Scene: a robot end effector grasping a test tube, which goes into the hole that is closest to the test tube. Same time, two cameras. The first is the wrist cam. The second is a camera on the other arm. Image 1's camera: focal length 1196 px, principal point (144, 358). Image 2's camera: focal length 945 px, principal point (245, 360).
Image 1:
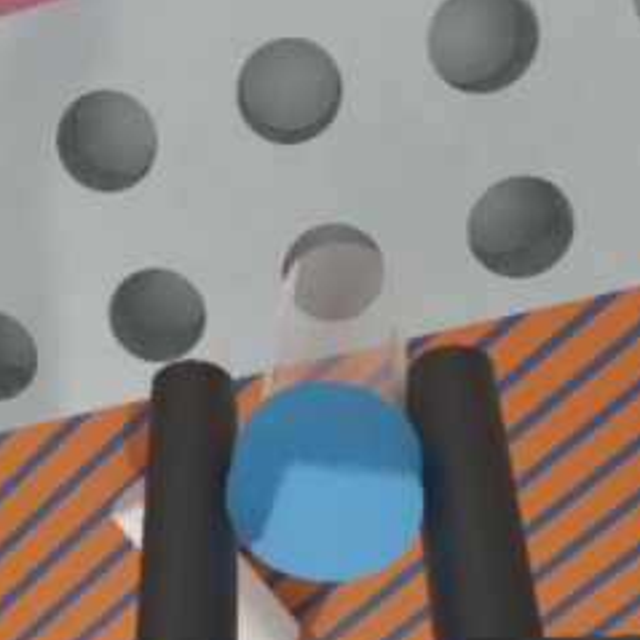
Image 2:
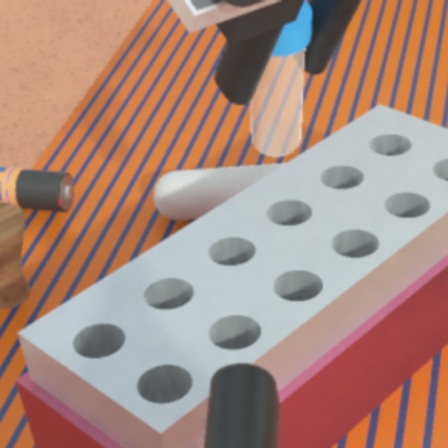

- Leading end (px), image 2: (276, 141)

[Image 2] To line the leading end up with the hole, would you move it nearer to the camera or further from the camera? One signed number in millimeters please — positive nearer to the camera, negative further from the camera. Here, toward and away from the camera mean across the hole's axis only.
7.2

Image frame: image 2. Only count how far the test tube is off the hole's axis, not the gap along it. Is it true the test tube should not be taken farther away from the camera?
Yes
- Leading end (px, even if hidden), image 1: (343, 293)
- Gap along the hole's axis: 46.1 mm
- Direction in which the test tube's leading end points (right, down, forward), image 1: [0.19, -0.48, 0.86]
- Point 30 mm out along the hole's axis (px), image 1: (340, 328)
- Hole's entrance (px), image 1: (333, 273)
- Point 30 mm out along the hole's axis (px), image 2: (296, 203)

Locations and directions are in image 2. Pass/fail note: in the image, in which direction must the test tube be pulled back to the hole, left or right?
Right

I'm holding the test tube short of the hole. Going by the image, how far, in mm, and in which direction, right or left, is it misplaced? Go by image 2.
5.1 mm, left
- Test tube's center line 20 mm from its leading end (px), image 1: (335, 380)

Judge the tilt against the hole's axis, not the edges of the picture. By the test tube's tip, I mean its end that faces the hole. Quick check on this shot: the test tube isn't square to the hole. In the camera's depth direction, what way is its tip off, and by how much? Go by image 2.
Away from the camera, 12°
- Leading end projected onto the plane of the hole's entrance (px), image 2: (280, 271)
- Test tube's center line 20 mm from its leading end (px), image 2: (277, 83)
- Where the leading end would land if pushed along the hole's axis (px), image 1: (332, 216)
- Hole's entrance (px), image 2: (297, 285)

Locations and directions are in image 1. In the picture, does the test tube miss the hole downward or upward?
It misses upward in the picture.

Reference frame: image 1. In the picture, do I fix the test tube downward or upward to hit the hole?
Fix it downward in the picture.

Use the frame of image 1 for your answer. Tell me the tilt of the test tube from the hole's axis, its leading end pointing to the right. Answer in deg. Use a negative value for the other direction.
4
